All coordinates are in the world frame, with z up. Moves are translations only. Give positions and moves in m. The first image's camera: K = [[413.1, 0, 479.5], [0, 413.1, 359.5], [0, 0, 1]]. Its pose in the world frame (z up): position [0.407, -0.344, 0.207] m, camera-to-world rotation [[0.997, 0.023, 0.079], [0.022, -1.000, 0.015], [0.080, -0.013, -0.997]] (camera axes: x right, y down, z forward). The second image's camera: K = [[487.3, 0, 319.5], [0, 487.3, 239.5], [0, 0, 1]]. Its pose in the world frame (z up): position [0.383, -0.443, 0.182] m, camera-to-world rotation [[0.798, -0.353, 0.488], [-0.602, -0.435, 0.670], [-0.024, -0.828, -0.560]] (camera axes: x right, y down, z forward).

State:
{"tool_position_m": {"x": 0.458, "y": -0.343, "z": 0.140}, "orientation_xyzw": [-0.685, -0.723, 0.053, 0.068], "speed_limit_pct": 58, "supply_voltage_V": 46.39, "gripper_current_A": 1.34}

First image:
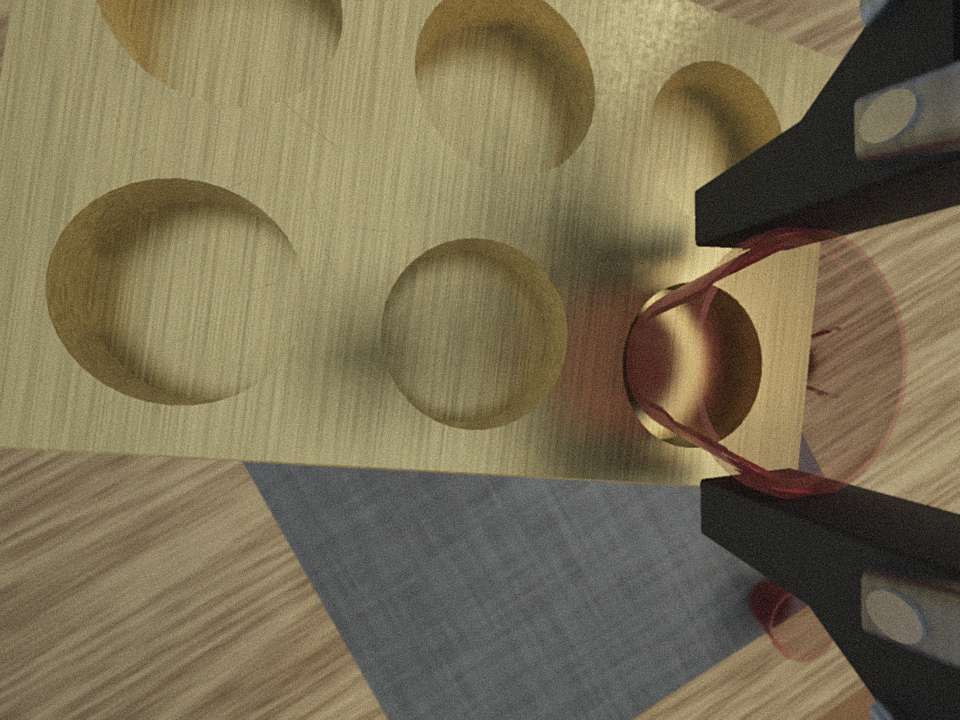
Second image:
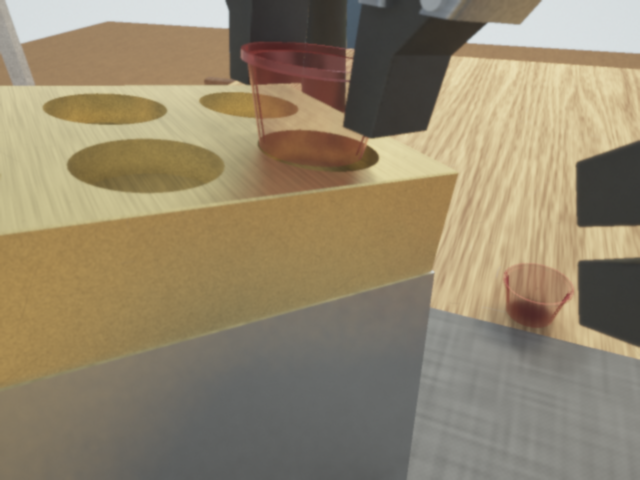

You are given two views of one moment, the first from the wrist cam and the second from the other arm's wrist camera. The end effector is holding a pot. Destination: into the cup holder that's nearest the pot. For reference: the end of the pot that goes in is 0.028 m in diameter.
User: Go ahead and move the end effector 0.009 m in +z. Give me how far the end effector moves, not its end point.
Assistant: {"x": 0.000, "y": 0.000, "z": 0.009}
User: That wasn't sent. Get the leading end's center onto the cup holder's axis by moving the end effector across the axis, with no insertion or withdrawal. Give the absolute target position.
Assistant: {"x": 0.460, "y": -0.344, "z": 0.140}
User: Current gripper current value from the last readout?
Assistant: 1.34 A
